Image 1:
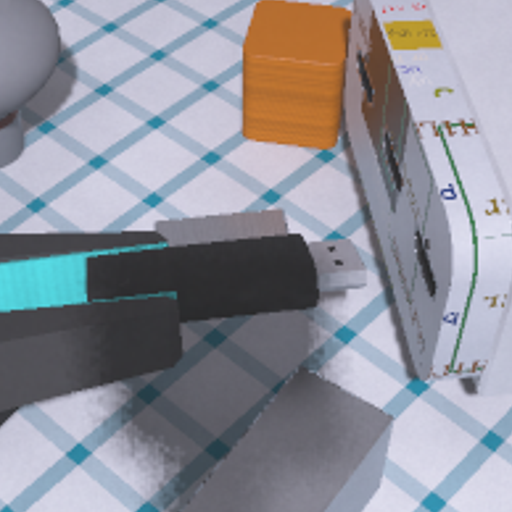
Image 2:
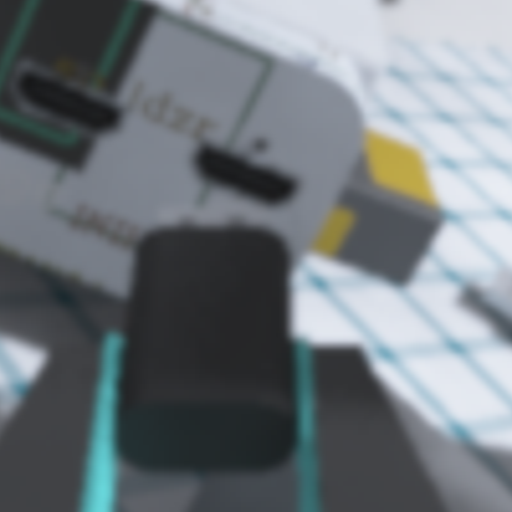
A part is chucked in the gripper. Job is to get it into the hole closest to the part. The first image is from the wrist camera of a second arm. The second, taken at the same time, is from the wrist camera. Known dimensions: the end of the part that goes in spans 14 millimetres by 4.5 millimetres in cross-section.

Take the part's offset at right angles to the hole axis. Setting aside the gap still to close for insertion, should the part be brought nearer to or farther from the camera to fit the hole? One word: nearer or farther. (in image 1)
nearer
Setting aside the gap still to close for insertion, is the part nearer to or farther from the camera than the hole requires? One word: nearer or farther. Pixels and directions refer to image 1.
farther
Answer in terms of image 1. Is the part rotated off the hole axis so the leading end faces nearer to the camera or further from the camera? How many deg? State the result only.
0°
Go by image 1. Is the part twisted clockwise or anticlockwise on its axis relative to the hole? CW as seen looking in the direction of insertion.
Anticlockwise
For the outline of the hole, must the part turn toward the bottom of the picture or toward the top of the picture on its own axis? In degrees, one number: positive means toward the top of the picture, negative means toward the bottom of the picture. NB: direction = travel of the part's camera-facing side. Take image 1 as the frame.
-25
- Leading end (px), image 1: (359, 264)
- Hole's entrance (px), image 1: (424, 264)
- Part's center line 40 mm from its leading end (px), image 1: (134, 288)
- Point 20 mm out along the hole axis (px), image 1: (313, 274)
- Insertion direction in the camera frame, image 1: [0.99, -0.12, 0.12]
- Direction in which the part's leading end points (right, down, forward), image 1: [0.99, -0.12, 0.12]
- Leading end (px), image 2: (213, 220)
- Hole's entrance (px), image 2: (244, 177)
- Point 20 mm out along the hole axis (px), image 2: (244, 248)
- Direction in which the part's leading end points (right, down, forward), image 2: [0.00, -0.42, 0.91]
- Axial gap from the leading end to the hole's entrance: 1.1 cm
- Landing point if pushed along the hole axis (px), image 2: (215, 182)
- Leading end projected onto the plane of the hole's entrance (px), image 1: (418, 259)
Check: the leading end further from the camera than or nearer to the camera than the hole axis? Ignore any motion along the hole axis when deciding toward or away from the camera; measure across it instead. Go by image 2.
Further
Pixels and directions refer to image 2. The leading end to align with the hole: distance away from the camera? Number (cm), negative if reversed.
-0.1
